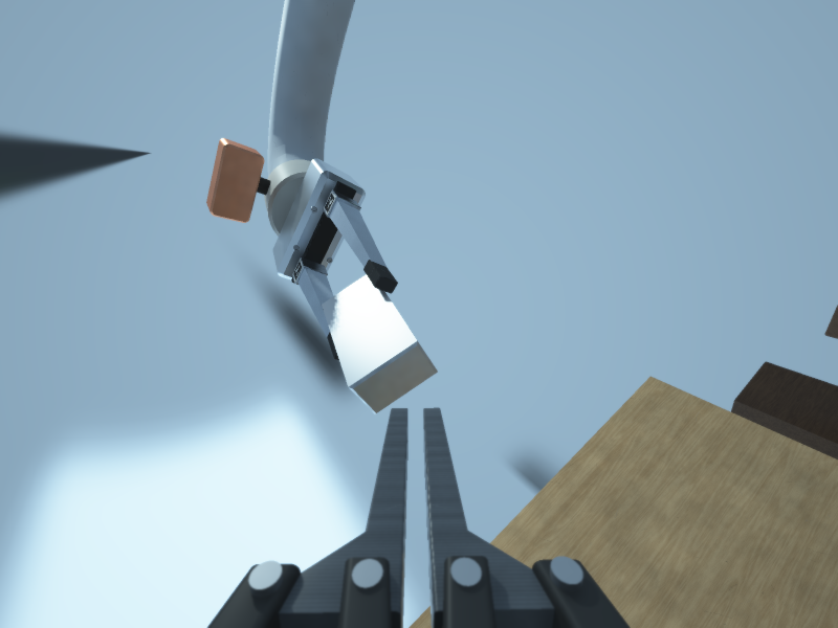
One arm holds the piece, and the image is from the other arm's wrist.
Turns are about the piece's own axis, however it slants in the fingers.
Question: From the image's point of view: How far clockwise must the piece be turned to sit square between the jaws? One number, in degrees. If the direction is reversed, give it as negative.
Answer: -31.5
